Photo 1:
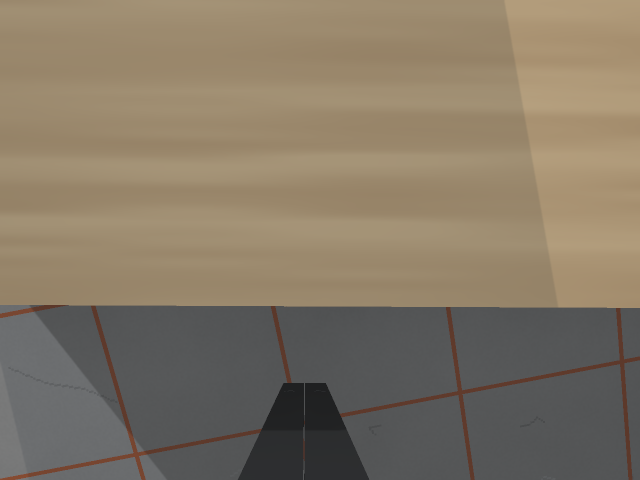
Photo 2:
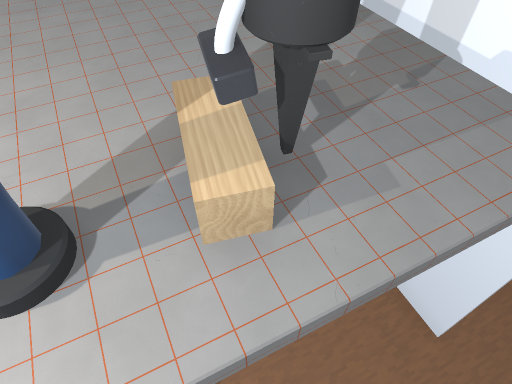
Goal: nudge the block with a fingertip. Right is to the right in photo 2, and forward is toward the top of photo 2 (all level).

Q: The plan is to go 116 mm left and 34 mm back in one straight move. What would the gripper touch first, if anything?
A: The block
